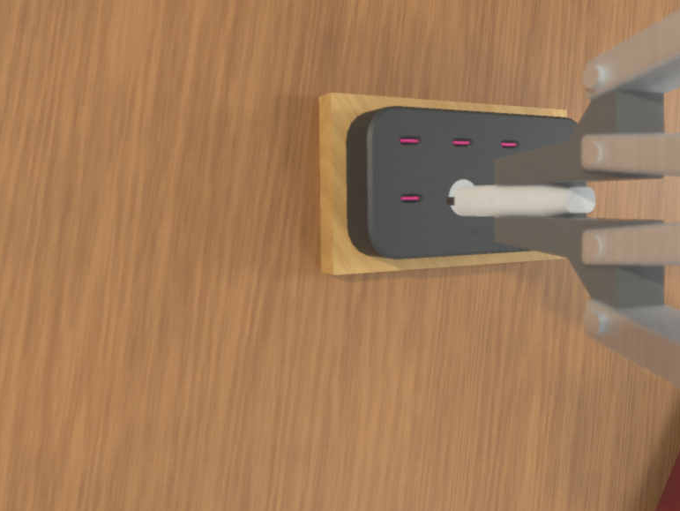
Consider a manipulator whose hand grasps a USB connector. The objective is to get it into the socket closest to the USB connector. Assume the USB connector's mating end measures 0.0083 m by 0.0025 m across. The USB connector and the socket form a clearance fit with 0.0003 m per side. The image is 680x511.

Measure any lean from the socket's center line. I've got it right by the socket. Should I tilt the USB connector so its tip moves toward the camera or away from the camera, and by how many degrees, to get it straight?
Tip toward the camera, 2°
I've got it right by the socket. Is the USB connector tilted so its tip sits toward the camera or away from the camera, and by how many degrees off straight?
Tip away from the camera, 2°
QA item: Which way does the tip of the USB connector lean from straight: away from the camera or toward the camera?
The tip leans 2° away from the camera.
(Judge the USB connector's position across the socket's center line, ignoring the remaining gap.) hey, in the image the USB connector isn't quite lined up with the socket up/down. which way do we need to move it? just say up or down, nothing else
up
